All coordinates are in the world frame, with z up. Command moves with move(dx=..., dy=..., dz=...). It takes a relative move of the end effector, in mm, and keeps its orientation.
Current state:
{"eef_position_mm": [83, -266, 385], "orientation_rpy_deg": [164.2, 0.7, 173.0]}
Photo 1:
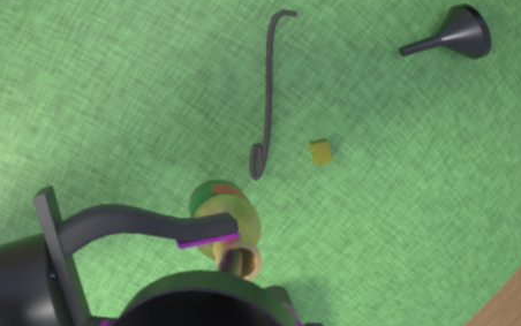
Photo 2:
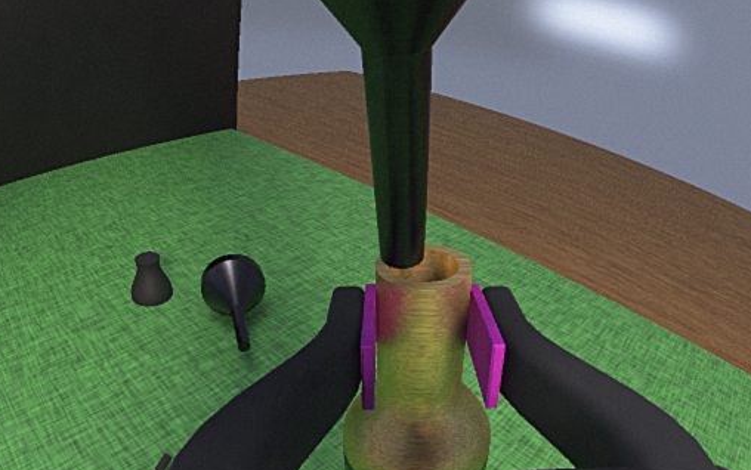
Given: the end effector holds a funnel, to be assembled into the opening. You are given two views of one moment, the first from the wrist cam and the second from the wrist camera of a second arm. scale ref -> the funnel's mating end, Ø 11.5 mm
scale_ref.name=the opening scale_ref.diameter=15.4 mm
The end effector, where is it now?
[83, -266, 385]

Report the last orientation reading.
[164.2, 0.7, 173.0]
